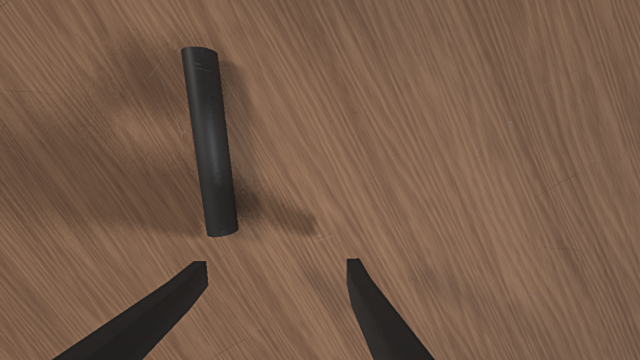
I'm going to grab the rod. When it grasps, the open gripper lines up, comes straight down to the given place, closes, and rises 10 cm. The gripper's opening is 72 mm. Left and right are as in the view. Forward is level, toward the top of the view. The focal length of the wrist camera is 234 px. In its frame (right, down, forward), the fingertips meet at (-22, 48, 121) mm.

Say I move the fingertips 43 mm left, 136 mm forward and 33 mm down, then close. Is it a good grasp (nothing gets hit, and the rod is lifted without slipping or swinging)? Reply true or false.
false

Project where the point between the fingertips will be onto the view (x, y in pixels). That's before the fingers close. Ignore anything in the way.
(204, 18)

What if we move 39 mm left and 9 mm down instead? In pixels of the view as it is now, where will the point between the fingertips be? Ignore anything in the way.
(209, 264)

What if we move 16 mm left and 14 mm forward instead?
(244, 246)

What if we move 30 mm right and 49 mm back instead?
(333, 355)

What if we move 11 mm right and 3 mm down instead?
(298, 268)

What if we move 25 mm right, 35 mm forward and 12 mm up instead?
(326, 213)

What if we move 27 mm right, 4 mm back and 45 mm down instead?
(326, 243)

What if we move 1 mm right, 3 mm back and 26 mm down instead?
(285, 254)
